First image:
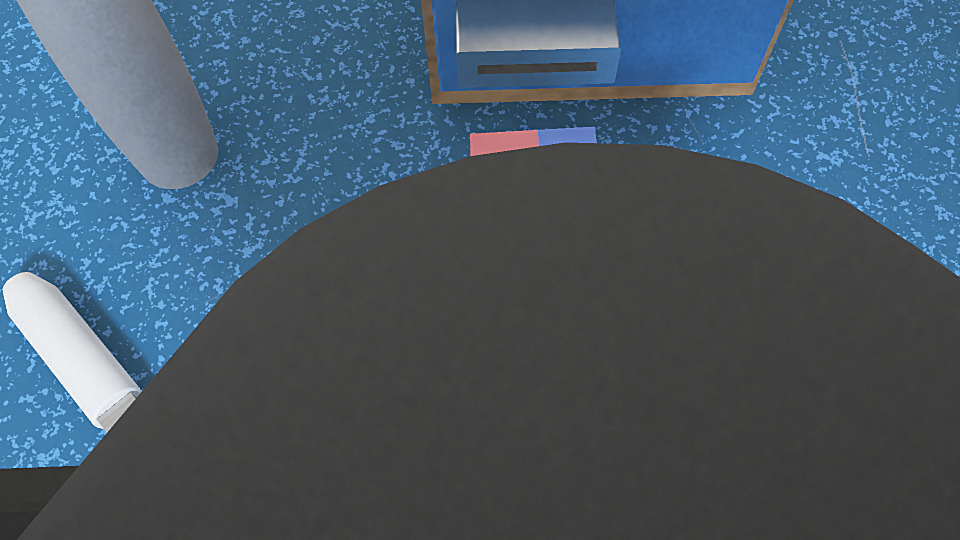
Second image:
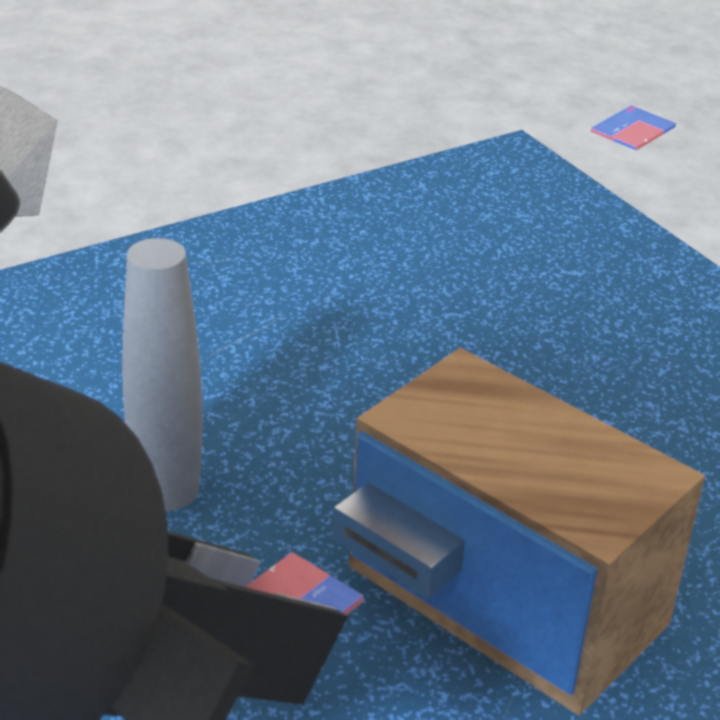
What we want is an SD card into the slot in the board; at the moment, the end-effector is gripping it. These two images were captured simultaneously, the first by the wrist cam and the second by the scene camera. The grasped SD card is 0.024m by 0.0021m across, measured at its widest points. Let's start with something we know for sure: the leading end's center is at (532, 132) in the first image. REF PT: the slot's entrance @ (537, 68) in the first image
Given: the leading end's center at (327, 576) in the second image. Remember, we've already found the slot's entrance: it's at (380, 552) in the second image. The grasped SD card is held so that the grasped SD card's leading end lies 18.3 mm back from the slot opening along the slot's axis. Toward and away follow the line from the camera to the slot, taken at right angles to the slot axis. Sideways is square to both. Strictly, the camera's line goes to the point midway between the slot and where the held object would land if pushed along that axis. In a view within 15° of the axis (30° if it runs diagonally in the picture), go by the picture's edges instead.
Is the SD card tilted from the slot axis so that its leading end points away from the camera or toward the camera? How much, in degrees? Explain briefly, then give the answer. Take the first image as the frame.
If it were straight, the SD card would be seen about 55° from end-on
It's seen about 55° from end-on
Its back end leans 55 - 55 = 0°
Final answer: 0°

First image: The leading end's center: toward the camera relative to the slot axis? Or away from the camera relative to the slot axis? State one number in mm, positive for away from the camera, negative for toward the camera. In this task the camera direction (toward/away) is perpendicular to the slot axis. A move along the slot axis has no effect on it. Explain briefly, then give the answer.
The first image: leading end at (532, 132), slot at (537, 68)
The second image: leading end at (327, 576), slot at (380, 552)
Let g be the gap along the axis, d the offset away from the first image's camera, and s the offset to the right in the first image
s ≈ -1.8 mm
In the first image it looks 12.0 mm out along the axis: 0.77 g + 0.63 d = 12.0
In the second image it looks -3.4 mm across the axis (down is positive): 0.61 d + 0.8 s = -3.4
Solving: g = 18.2 mm, d = -3.2 mm
Final answer: -3.2

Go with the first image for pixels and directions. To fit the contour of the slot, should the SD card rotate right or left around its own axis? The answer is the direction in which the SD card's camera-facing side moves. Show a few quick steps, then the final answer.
Across its leading end, its midline runs from (470, 136) to (594, 129)
Matched to the slot, that would run from (470, 134) to (594, 131)
So it's rolled about 3° left
Final answer: right

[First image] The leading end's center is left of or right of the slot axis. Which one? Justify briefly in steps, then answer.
Leading end at (532, 132), slot at (537, 68)
Gap along the axis ≈ 18.3 mm
Pushed straight in, it lands at (527, 58)
Its miss has a component of 9.0 px left
Scale that way ≈ 4.9 px/mm
Offset = 9.0 / 4.9 = 1.8 mm
Final answer: left
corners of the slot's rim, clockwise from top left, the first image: (477, 65), (598, 61), (596, 70), (477, 74)
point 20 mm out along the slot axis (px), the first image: (542, 149)
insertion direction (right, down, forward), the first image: [-0.02, -0.90, 0.44]
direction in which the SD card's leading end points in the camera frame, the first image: [-0.02, -0.90, 0.44]
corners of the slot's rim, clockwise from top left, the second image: (344, 525), (417, 571), (416, 579), (344, 533)
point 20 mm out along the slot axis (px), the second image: (328, 592)
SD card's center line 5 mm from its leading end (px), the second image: (314, 586)
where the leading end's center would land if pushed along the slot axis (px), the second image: (374, 539)
